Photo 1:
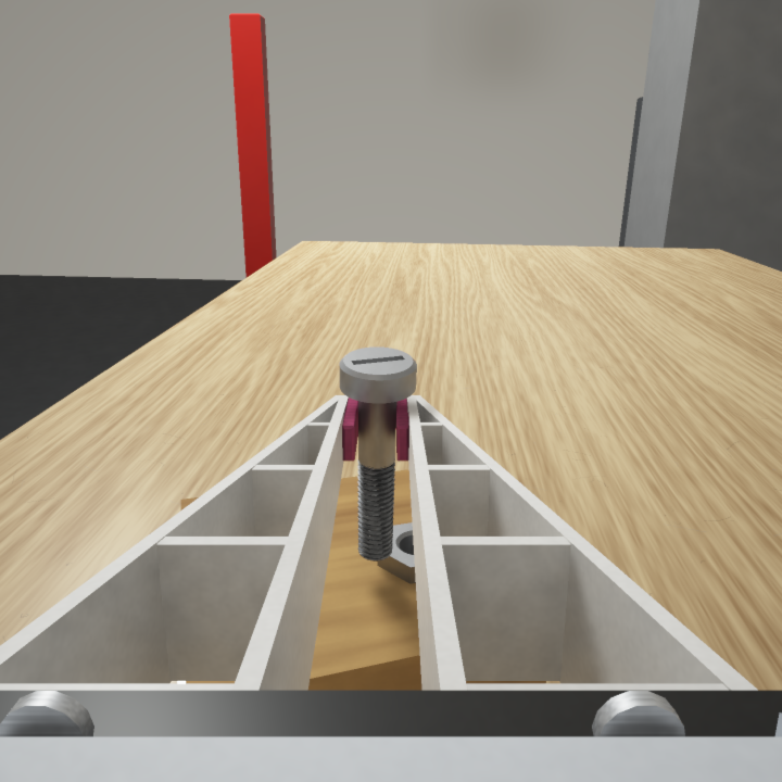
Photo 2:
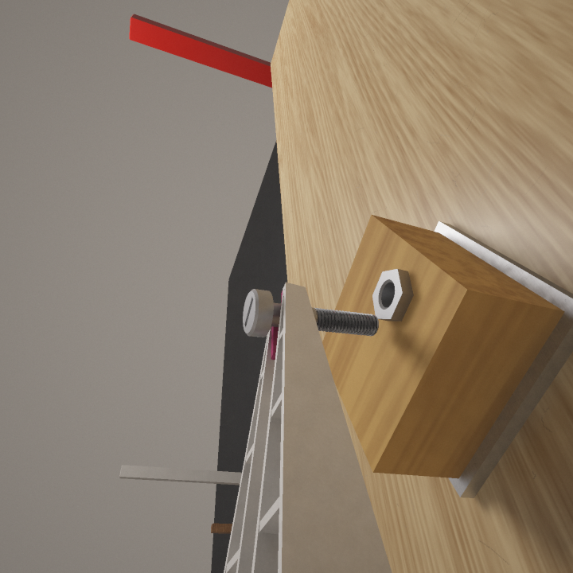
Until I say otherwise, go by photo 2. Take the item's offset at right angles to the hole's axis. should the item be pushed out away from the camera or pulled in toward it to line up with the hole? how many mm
pulled in toward the camera, 1.9 mm

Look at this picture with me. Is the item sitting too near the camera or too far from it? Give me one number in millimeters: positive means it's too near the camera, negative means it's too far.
-1.9 mm

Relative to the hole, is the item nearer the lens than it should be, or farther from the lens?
Farther

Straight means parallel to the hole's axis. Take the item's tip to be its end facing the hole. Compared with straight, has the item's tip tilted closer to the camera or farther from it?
Farther from the camera.

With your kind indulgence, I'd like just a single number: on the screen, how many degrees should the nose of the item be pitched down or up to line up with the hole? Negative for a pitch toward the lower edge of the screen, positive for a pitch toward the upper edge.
-3°

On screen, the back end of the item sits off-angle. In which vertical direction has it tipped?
Down

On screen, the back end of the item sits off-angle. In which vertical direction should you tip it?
Up

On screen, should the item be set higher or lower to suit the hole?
higher
